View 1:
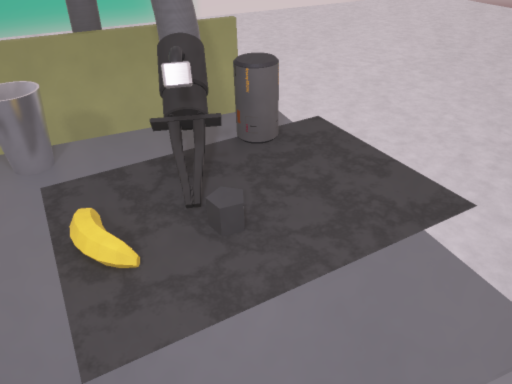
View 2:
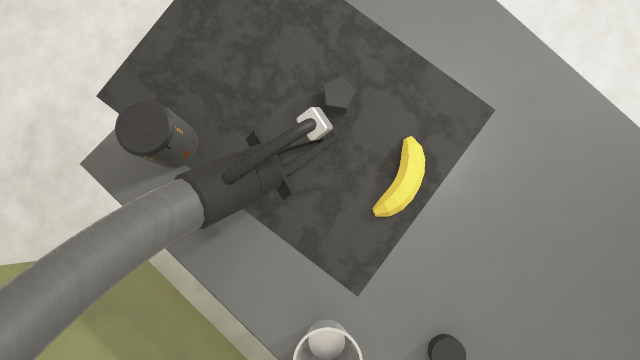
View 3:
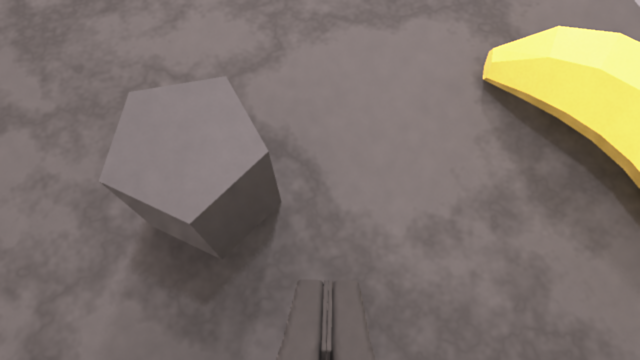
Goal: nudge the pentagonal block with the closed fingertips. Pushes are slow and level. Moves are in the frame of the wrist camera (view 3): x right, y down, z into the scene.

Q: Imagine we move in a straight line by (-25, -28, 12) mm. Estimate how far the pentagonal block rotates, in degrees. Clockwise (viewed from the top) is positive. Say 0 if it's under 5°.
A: -8

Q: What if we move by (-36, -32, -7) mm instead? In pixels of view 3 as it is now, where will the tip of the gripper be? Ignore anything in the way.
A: (196, 190)
